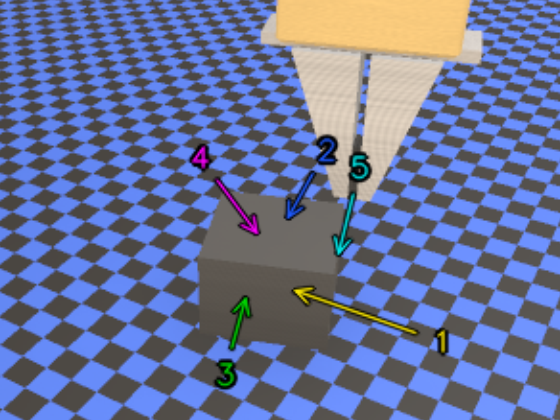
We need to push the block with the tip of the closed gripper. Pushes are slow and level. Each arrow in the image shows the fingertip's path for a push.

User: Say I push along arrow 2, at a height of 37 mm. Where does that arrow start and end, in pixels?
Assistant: From (313, 173) to (288, 217)

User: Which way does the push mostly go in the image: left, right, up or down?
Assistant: down

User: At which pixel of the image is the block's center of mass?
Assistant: (272, 267)

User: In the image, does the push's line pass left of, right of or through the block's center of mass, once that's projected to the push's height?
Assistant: Through it

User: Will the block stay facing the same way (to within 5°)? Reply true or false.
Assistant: true
